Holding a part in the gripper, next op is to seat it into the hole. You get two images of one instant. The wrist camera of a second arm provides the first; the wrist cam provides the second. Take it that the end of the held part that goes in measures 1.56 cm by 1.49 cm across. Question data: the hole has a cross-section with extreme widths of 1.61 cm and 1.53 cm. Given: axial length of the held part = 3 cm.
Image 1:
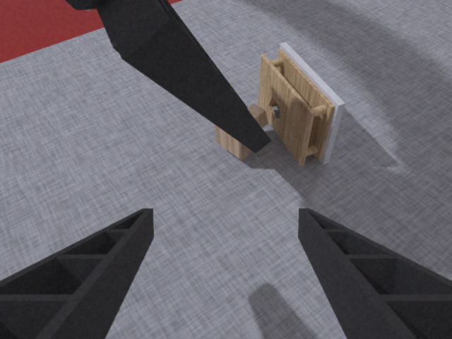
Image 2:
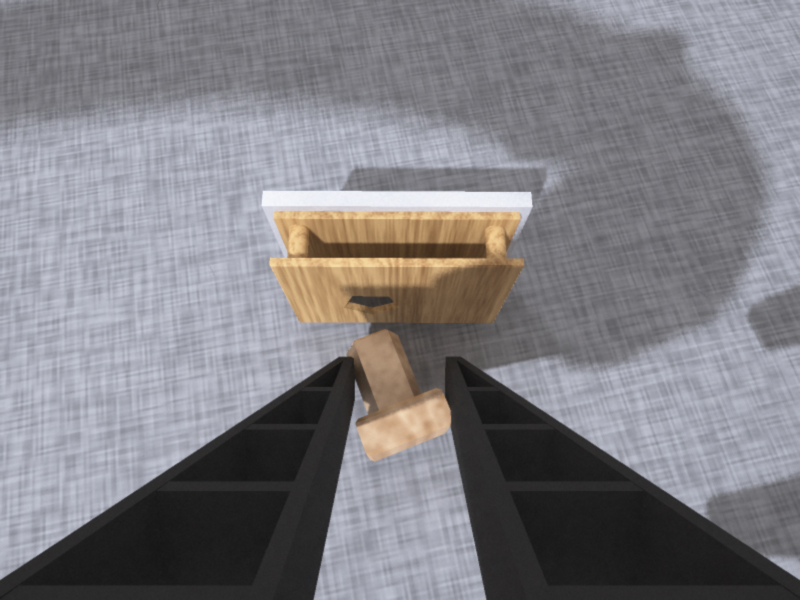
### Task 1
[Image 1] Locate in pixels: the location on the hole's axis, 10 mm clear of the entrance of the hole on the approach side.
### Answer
(260, 114)
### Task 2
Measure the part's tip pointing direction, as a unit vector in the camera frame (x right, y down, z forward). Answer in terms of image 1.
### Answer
[0.71, -0.56, 0.43]
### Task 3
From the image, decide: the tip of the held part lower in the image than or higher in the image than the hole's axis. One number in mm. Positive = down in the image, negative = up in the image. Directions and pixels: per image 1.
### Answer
+0.1
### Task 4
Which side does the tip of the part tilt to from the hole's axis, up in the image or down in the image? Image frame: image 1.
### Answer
up
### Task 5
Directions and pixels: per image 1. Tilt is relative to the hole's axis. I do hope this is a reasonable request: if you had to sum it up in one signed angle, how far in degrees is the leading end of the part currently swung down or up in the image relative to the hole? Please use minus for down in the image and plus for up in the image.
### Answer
+16°
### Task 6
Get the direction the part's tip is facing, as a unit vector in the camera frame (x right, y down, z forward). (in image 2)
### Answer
[-0.36, -0.88, 0.31]
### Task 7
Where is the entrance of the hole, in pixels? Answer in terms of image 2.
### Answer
(371, 304)
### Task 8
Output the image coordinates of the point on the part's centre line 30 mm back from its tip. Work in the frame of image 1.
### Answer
(227, 138)
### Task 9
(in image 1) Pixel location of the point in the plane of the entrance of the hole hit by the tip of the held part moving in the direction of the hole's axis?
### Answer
(274, 109)
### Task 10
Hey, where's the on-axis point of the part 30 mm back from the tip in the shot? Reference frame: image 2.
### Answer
(410, 443)
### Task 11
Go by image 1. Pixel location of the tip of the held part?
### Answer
(260, 114)
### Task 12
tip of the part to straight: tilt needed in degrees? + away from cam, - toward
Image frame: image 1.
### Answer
-15°
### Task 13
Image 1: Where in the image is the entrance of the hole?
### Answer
(274, 109)
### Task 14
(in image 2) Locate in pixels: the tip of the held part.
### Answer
(371, 340)
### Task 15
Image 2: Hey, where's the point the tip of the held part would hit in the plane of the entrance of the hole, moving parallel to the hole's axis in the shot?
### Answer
(371, 304)
